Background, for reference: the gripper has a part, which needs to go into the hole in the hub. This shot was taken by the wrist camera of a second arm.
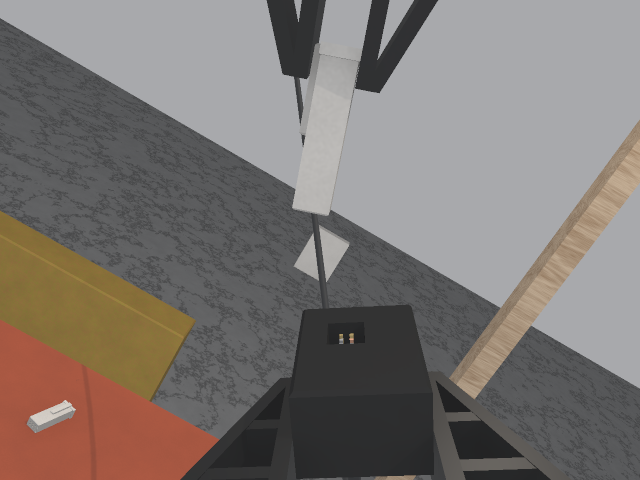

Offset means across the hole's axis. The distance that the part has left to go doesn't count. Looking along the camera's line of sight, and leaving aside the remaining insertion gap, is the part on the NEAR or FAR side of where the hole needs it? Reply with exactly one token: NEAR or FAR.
FAR
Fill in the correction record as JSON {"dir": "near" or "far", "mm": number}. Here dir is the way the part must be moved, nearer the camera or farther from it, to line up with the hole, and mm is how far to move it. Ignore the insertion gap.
{"dir": "near", "mm": 1.9}
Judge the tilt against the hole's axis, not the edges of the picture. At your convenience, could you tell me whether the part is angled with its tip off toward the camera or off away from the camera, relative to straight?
Toward
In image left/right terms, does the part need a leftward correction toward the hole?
No
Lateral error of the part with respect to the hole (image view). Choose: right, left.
Left
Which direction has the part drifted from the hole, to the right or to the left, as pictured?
It has drifted to the left.
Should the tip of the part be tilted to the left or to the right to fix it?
The tip should be tilted to the right.
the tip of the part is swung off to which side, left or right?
left
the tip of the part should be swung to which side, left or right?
right
